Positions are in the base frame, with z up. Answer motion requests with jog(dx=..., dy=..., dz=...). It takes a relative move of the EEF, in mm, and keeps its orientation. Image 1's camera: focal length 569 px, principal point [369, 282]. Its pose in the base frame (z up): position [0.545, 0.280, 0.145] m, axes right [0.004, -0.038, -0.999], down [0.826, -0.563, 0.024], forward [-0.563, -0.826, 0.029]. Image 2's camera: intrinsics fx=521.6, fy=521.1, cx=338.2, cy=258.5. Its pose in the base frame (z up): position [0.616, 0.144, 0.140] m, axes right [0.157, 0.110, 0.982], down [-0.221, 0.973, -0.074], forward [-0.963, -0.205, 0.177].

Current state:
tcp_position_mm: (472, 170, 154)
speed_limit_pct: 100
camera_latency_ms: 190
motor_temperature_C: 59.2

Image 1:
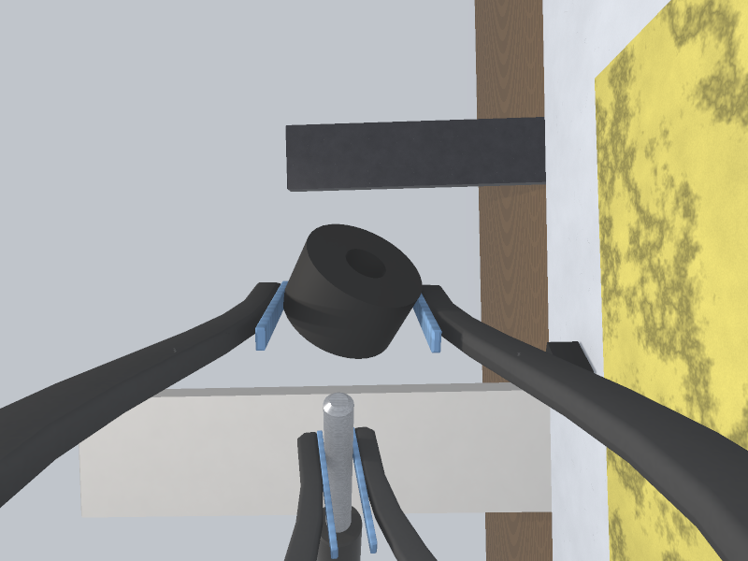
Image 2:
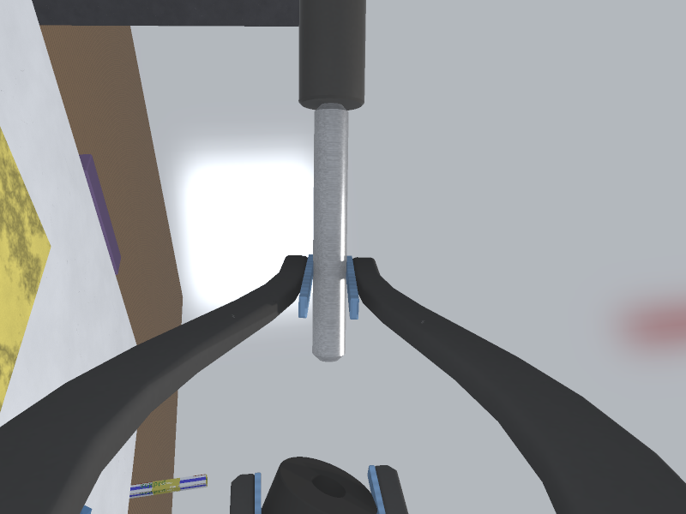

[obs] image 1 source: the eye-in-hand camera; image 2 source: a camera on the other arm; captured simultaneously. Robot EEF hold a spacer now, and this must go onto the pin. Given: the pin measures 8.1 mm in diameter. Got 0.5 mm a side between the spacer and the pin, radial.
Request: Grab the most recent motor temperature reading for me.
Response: 59.2 C

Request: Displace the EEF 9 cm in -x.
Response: jog(dx=-90, dy=0, dz=0)

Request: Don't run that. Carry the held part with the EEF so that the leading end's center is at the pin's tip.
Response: jog(dx=7, dy=-30, dz=2)
